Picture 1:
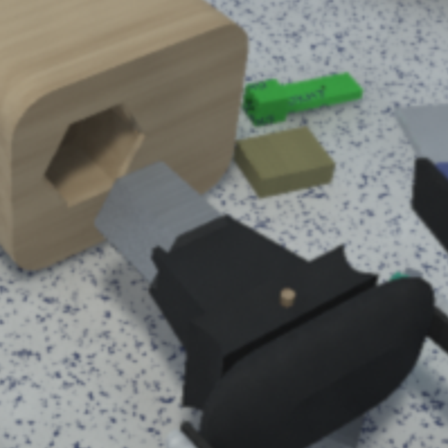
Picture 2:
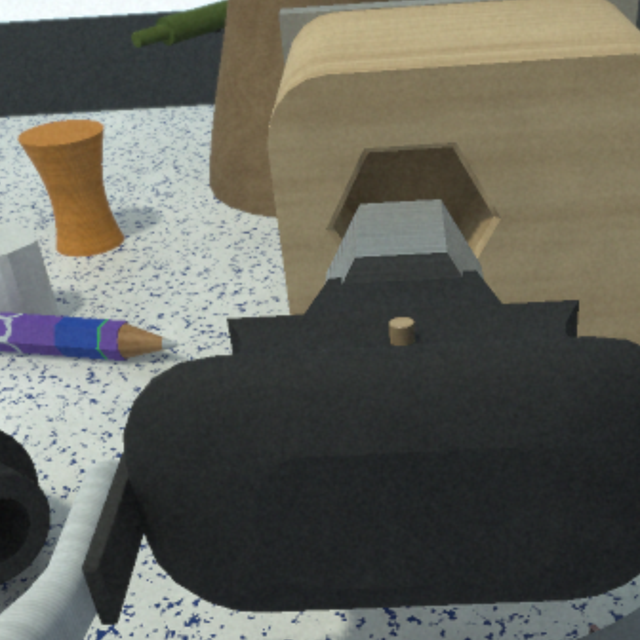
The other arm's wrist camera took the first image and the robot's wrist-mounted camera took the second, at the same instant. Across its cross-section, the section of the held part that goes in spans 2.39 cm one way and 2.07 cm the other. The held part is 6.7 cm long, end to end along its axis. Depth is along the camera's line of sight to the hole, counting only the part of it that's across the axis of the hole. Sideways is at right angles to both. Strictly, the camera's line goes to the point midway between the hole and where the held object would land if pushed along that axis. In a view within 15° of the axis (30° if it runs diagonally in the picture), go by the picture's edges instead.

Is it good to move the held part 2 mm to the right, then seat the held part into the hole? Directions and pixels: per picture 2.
Yes. It's already straight, so go ahead.
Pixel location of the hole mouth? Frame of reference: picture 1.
(94, 156)
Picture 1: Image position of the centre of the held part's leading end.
(135, 203)
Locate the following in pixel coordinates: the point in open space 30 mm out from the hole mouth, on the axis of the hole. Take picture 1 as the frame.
(172, 230)
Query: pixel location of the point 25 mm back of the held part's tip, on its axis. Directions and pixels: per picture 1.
(204, 269)
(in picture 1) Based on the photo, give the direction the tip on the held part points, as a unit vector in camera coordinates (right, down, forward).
[-0.55, -0.52, 0.65]
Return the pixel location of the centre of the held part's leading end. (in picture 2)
(403, 266)
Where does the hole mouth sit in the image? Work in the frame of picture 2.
(413, 223)
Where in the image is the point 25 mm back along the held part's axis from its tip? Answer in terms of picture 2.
(405, 337)
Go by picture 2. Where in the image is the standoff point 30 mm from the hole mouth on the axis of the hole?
(420, 301)
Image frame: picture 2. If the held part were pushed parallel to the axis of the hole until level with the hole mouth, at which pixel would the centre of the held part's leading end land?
(400, 220)
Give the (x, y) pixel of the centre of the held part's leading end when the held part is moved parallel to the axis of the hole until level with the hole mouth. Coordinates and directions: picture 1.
(87, 156)
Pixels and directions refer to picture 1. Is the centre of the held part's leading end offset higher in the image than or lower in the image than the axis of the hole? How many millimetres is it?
1 mm lower
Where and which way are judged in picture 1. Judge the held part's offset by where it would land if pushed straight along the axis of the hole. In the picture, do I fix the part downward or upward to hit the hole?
Fix it upward in the picture.
